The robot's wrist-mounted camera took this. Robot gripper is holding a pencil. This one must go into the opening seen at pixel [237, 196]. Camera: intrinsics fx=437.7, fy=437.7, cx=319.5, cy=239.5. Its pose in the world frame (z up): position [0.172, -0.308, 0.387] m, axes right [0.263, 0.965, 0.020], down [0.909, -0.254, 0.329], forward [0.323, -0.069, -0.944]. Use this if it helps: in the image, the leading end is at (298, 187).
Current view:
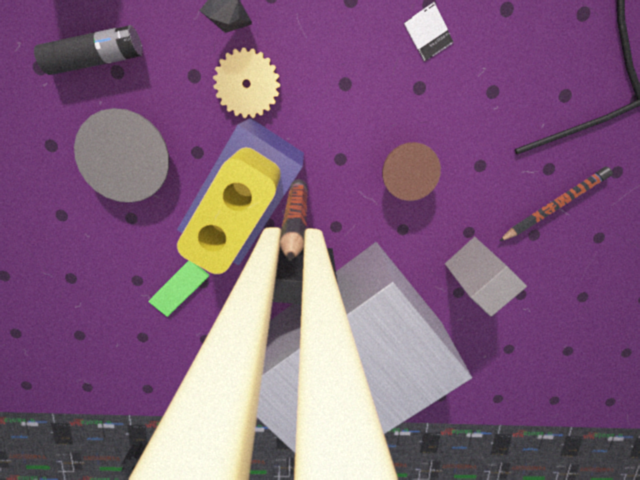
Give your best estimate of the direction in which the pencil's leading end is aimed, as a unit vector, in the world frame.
[0.00, 0.00, -1.00]
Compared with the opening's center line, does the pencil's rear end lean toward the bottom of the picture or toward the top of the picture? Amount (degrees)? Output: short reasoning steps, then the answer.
Leading end at (298, 187)
50 mm back along its center line: (295, 213)
If it were straight, that would be at (295, 213)
The difference has a component of 0.0 px toward the bottom of the picture
At about 2.27 px/mm, that's 0.0 / 2.27 = 0.0 mm
Its rear end leans asin(0.0 / 50) = 0° that way
Answer: 0°
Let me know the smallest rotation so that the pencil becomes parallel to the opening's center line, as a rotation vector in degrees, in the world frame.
[0, 0, 0]
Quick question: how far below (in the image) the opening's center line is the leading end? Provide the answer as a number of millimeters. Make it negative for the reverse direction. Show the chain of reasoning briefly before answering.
Leading end at (298, 187), opening at (237, 196)
Gap along the axis ≈ 16.4 mm
Pushed straight in, it lands at (299, 181)
Its miss has a component of 15.3 px toward the top of the picture
Scale that way ≈ 1.72 px/mm
Offset = 15.3 / 1.72 = 8.9 mm
Answer: -8.9
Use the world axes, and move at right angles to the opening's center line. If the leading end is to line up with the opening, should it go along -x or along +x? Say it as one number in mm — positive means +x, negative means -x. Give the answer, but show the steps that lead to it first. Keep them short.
Move right ≈ -35.8 mm, along [0.26, 0.96, 0.00]
Move toward the bottom of the picture ≈ 8.9 mm, along [0.96, -0.26, 0.00]
x: -35.8 × 0.26 + 8.9 × 0.96 = -0.8 mm
Answer: -0.8
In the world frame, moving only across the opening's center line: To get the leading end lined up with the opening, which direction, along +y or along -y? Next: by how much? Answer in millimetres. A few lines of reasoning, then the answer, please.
Move right ≈ -35.8 mm, along [0.26, 0.96, 0.00]
Move toward the bottom of the picture ≈ 8.9 mm, along [0.96, -0.26, 0.00]
y: -35.8 × 0.96 + 8.9 × -0.26 = -36.7 mm
Answer: 36.7 mm -y
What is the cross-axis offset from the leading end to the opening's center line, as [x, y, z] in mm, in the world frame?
[-0.8, -36.9, 0.0]
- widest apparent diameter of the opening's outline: 30 px
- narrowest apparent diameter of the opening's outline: 28 px
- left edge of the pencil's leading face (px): (292, 187)
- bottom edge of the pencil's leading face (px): (298, 194)
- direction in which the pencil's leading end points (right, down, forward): [-0.02, -0.33, 0.94]
